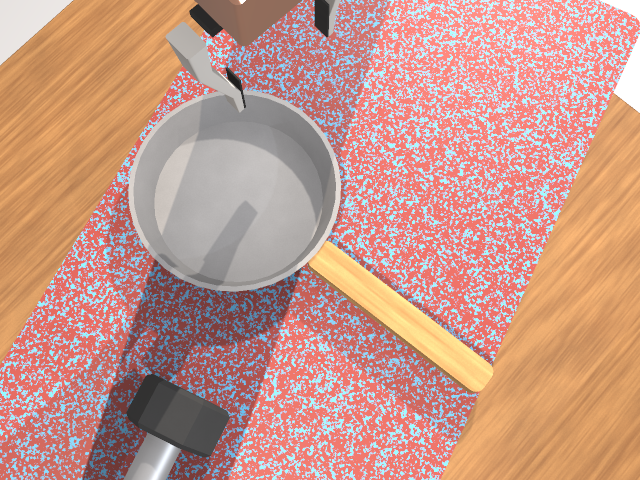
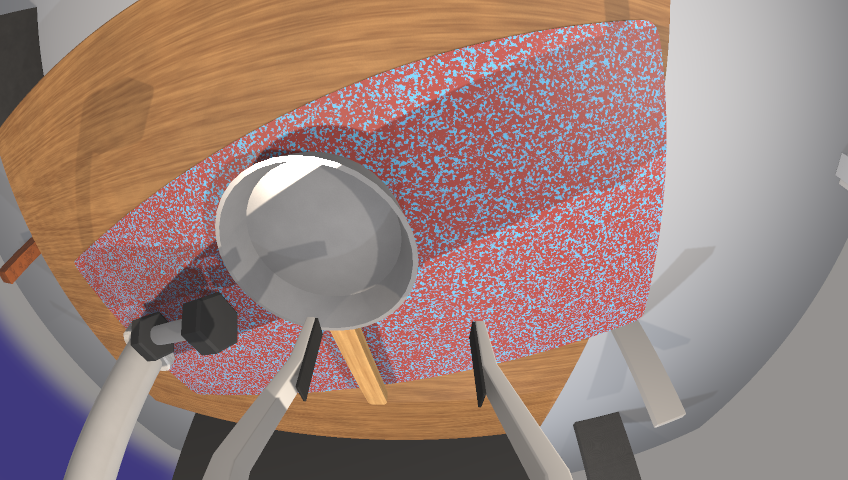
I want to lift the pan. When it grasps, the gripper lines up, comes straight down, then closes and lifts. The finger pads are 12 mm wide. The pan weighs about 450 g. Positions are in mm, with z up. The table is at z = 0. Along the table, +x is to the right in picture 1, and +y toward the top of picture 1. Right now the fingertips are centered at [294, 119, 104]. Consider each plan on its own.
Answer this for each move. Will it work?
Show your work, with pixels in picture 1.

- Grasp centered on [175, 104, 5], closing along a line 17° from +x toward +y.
Open fingertips: [79, 157] and [170, 133]
Their height above the table: 5 mm
Way in: a finger hits the pan at [164, 118].
Answer: No.

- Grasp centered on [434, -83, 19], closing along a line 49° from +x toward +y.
Open fingertips: [459, 441] and [522, 362]
Their height above the table: 19 mm
Way in: clear.
Between the pads: nothing. They close 5 mm to the side of it.
Answer: No.
